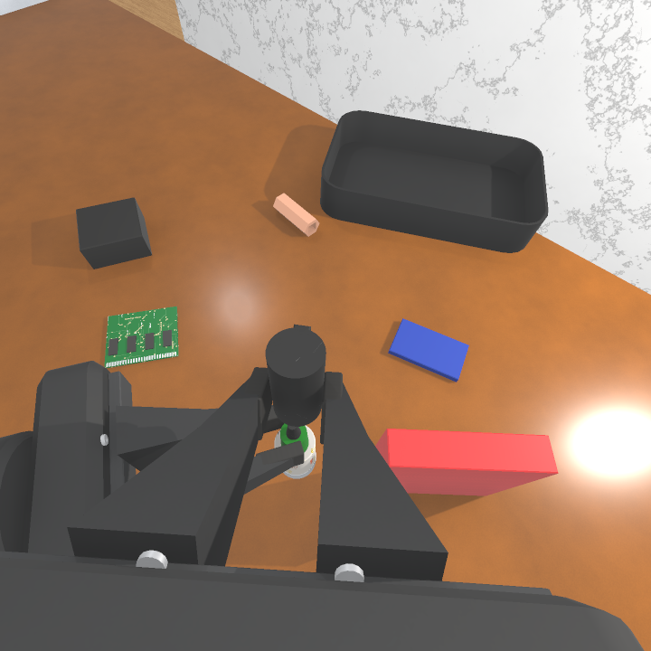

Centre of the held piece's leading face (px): (297, 403)
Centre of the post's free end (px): (292, 425)
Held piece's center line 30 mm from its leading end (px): (296, 365)
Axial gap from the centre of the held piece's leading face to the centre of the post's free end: 30.4 mm
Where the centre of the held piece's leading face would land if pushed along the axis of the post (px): (300, 428)
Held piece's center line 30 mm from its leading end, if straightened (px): (294, 370)
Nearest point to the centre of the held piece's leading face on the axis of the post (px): (288, 400)
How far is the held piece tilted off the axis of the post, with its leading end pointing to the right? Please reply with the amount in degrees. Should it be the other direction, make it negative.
-1.5
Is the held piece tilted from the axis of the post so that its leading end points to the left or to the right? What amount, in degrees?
Left, 1.5 degrees
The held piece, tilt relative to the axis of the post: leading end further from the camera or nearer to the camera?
Nearer
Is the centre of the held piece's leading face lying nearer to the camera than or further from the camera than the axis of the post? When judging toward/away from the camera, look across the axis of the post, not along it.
Nearer
